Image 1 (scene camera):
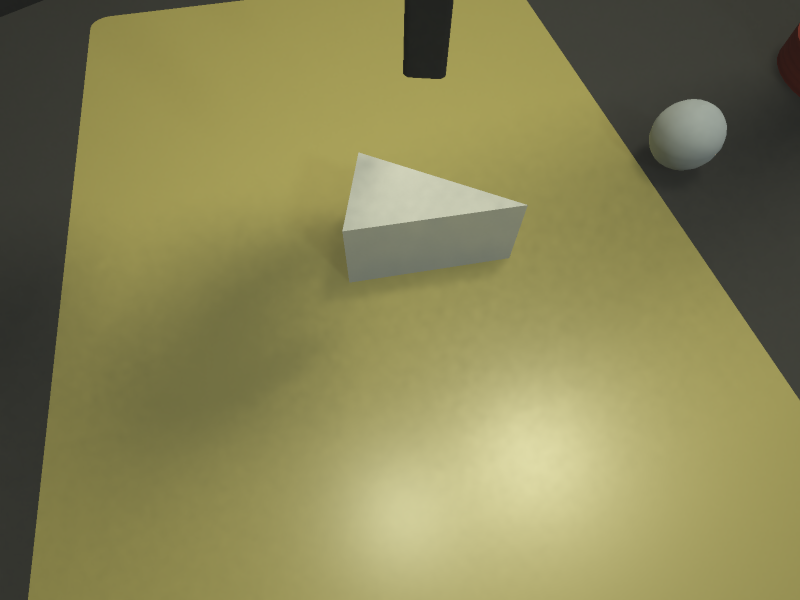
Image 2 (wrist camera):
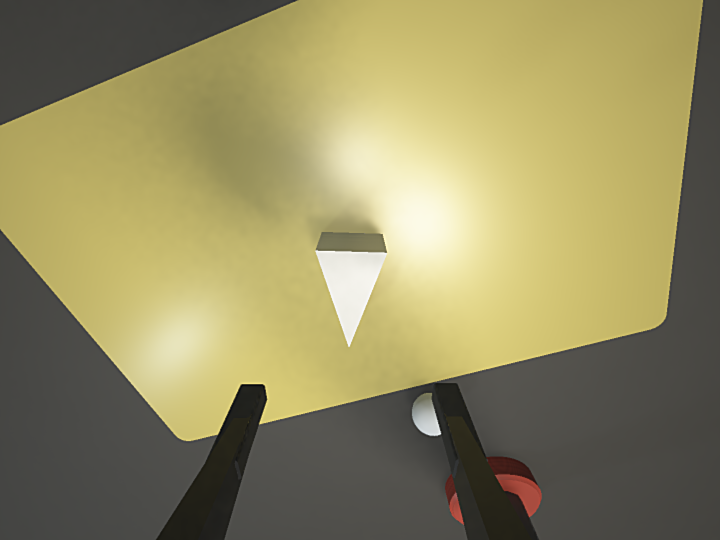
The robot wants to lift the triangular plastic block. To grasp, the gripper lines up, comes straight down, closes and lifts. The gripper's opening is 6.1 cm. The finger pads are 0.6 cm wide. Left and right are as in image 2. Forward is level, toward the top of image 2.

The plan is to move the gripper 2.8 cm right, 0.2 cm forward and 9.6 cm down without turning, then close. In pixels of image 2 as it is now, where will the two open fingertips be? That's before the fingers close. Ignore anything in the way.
[349, 273] and [443, 273]

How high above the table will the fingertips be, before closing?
1.5 cm

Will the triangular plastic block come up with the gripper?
No.
